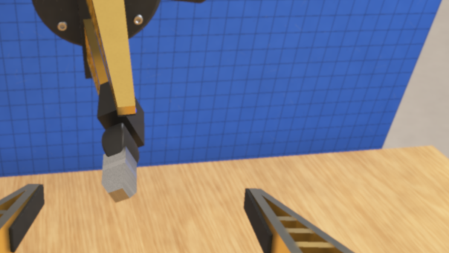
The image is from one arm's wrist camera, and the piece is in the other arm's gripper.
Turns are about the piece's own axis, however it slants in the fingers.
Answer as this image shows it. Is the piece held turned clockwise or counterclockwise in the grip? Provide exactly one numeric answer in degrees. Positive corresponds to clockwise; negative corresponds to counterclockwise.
-26
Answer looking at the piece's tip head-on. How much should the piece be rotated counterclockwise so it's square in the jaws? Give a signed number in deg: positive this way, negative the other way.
-26
